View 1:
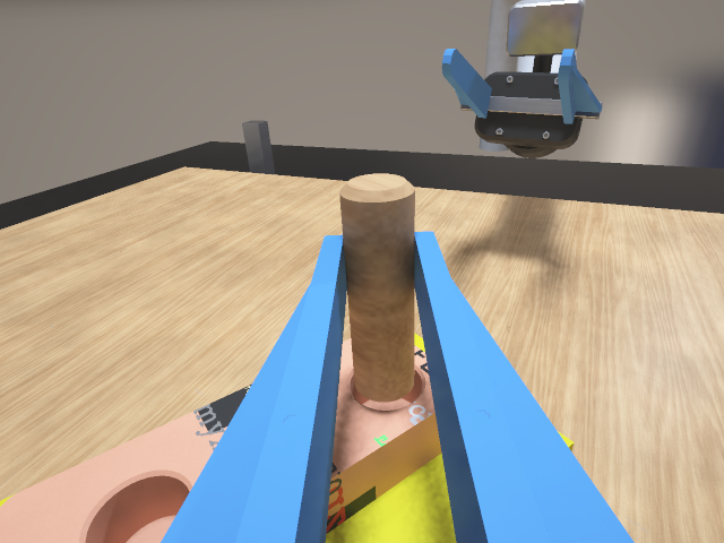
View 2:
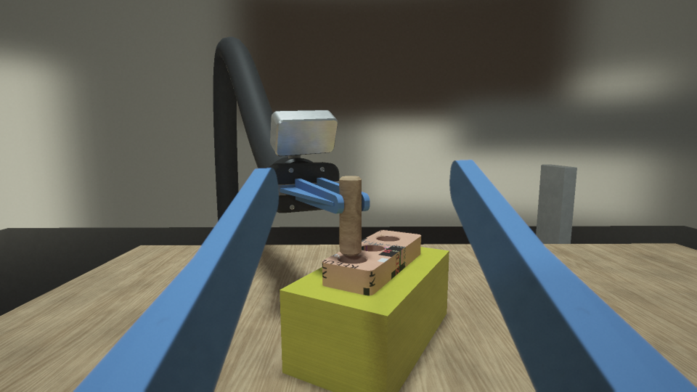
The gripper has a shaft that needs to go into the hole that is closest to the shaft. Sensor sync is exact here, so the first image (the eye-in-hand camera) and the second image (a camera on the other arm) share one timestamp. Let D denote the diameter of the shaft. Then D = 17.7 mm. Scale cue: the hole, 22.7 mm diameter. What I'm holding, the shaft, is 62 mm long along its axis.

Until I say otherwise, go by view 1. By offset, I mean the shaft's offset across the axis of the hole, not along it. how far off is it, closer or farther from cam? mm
closer, 5 mm
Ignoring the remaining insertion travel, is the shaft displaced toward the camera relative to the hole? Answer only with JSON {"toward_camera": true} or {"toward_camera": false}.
{"toward_camera": true}
